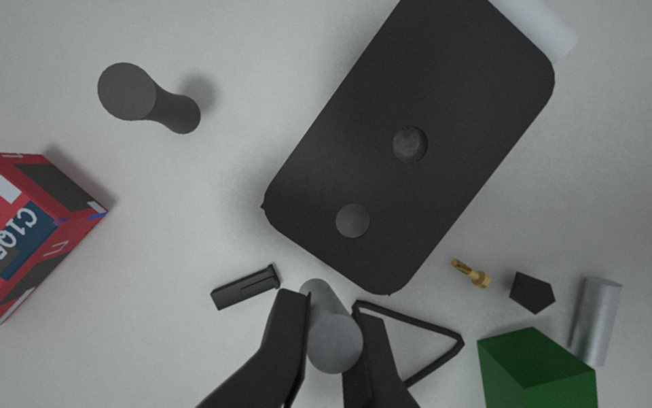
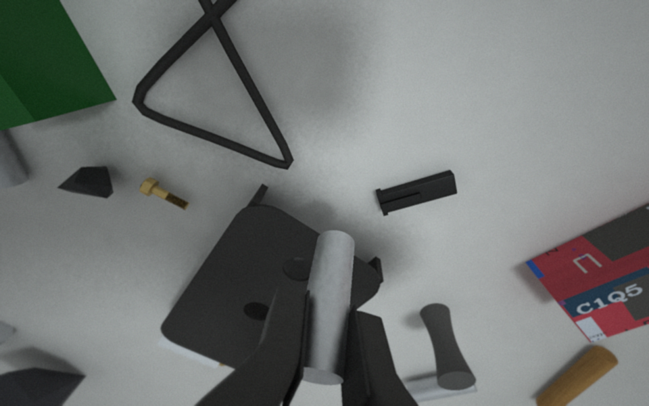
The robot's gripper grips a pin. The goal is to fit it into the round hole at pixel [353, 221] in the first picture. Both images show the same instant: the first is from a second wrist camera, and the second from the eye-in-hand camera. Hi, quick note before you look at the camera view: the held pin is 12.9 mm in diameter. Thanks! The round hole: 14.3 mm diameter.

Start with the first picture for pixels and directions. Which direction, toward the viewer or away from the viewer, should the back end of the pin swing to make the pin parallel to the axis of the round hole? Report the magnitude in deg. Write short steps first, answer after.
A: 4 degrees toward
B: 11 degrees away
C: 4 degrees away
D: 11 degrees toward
If it were straight, the pin would be seen about 27° from end-on
It's seen about 16° from end-on
Its back end leans 27 - 16 = 11° toward the viewer, so its tip points away from the viewer
So: B
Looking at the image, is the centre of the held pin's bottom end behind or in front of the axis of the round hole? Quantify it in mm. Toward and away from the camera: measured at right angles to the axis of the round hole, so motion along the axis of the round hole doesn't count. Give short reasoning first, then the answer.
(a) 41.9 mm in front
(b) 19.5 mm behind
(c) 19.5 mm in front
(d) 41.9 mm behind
The first picture: tip at (315, 296), round hole at (353, 221)
The second picture: tip at (335, 242), round hole at (299, 269)
Let g be the gap along the axis, d the offset away from the first picture's camera, and s the offset to the right in the first picture
s ≈ -22.7 mm
In the first picture it looks 11.6 mm out along the axis: 0.26 g + 0.89 d + 0.38 s = 11.6
In the second picture it looks -11.2 mm out along the axis: 0.72 g - 0.6 d + 0.33 s = -11.2
Solving: g = 11.1 mm, d = 19.5 mm
So: b
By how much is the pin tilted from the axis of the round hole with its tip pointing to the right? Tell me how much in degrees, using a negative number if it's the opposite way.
-8
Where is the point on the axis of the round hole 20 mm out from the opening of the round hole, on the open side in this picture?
(363, 233)
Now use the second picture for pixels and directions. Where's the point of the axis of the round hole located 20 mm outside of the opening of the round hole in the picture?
(290, 309)
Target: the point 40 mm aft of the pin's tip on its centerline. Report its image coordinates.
(316, 375)
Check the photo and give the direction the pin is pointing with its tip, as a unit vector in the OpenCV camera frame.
[0.15, -0.68, 0.72]
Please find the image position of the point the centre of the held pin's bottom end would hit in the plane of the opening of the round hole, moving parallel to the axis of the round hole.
(336, 223)
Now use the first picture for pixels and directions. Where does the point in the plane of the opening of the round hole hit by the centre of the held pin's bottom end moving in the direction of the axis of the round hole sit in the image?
(314, 283)
